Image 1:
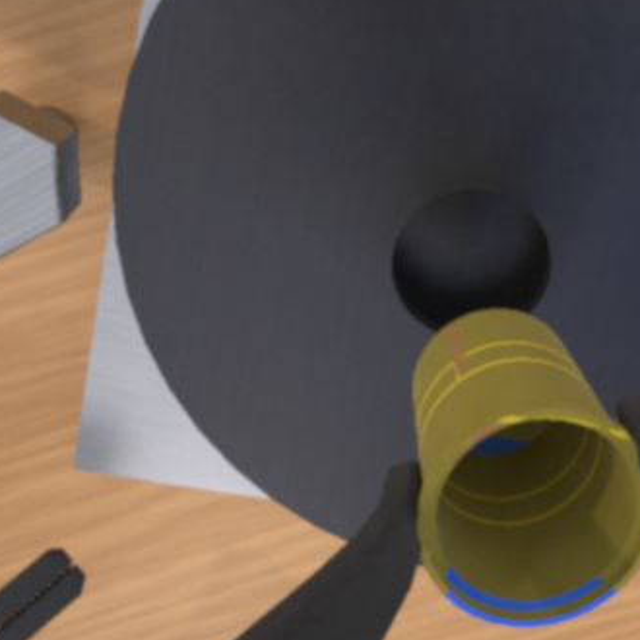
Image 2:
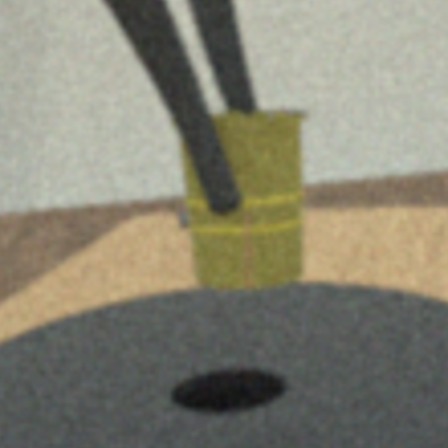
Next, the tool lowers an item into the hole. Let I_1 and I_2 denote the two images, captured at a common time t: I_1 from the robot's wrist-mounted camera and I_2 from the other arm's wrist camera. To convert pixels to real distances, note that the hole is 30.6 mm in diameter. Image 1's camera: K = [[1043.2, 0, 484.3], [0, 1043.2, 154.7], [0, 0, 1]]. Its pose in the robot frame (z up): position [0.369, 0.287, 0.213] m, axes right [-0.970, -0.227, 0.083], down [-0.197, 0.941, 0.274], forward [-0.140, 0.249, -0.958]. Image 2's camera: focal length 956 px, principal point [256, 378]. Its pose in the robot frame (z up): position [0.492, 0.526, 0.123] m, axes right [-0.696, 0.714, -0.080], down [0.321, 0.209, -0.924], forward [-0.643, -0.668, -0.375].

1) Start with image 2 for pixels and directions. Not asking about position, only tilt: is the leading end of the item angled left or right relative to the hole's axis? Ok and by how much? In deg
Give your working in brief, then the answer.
Leading end at [249, 277]
30 mm back along its center line: [241, 150]
If it were straight, that would be at [238, 152]
The difference has a component of 3.1 px right
At about 4.3 px/mm, that's 3.1 / 4.3 = 0.7 mm
Its back end leans asin(0.7 / 30) = 1° that way, so its leading end points left
Answer: Left, 1 degree

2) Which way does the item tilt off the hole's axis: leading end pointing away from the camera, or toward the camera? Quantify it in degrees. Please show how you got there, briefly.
If it were straight, the item would be seen about 74° from end-on
It's seen about 78° from end-on
Its back end leans 78 - 74 = 4° away from the camera, so its leading end points toward the camera
Answer: Toward, 4 degrees

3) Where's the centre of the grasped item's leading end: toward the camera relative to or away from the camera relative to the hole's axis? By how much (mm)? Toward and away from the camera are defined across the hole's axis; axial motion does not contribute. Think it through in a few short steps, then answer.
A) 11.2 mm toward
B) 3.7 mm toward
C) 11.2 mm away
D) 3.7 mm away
Image 2: leading end at [249, 277], hole at [228, 389]
Image 1: leading end at [493, 383], hole at [471, 265]
Let g be the gap along the axis, d the offset away from image 2's camera, and s the offset to the right in image 2
s ≈ 7.8 mm
In image 2 it looks 26.8 mm out along the axis: 0.92 g + 0.38 d - 0.01 s = 26.8
In image 1 it looks -0.2 mm across the axis (right is positive): 0.91 d + 0.41 s = -0.2
Solving: g = 30.8 mm, d = -3.7 mm
Answer: B

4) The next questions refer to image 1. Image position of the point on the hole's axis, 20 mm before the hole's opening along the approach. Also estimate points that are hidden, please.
[480, 309]

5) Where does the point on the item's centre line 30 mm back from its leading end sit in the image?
[528, 485]

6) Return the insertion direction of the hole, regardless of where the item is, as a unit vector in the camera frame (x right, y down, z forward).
[-0.08, -0.27, 0.96]

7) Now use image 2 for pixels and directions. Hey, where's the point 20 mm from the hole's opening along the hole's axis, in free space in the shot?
[221, 316]

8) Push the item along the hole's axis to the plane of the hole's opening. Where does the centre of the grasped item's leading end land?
[259, 392]

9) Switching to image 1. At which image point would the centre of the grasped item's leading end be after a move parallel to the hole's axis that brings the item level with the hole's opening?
[478, 306]
